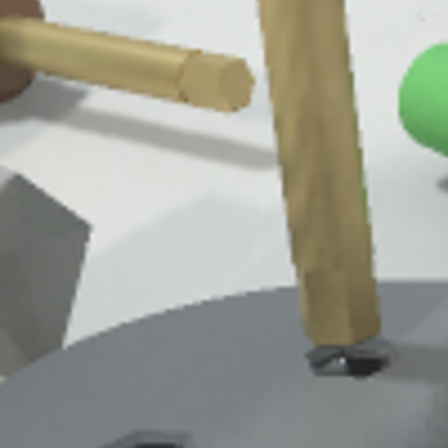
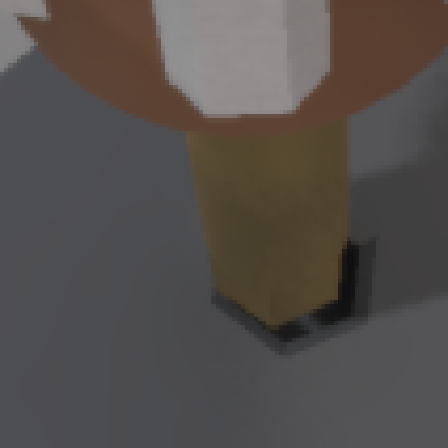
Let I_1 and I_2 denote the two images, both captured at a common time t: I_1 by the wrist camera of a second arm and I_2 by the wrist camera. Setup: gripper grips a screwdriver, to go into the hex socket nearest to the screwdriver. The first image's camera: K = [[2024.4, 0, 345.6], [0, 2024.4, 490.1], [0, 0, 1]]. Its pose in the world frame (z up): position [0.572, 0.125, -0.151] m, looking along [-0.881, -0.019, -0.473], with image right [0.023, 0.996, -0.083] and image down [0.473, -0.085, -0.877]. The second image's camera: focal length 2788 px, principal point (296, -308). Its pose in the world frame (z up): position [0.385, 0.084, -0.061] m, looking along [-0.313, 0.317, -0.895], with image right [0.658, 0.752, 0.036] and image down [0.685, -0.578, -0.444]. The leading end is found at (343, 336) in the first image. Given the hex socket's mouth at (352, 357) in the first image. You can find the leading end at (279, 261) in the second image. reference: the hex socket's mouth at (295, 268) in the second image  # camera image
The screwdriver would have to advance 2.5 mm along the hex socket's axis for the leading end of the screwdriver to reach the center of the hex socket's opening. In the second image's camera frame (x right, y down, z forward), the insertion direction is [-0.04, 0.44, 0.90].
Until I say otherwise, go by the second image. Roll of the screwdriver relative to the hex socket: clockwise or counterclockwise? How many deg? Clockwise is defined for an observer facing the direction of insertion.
2° counterclockwise
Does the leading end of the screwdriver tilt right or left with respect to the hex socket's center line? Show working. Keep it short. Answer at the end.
Leading end at (279, 261)
30 mm back along its center line: (266, 120)
If it were straight, that would be at (295, 127)
The difference has a component of 28.2 px left
At about 16.94 px/mm, that's 28.2 / 16.94 = 1.7 mm
Its rear end leans asin(1.7 / 30) = 3° that way, so its leading end points right
Answer: Right
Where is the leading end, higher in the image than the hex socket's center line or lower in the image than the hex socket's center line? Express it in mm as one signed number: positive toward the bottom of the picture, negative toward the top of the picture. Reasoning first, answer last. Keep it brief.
Leading end at (279, 261), hex socket at (295, 268)
Gap along the axis ≈ 2.5 mm
Pushed straight in, it lands at (278, 270)
Its miss has a component of 2.2 px toward the bottom of the picture
Scale that way ≈ 14.23 px/mm
Offset = 2.2 / 14.23 = 0.2 mm
Answer: +0.2
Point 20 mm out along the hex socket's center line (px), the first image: (338, 199)
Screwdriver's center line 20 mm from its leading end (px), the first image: (322, 175)
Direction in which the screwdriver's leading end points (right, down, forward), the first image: [0.12, 0.90, 0.43]
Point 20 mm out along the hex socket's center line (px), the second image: (306, 186)
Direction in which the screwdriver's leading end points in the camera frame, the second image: [0.02, 0.46, 0.89]
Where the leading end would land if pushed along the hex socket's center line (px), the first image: (344, 355)
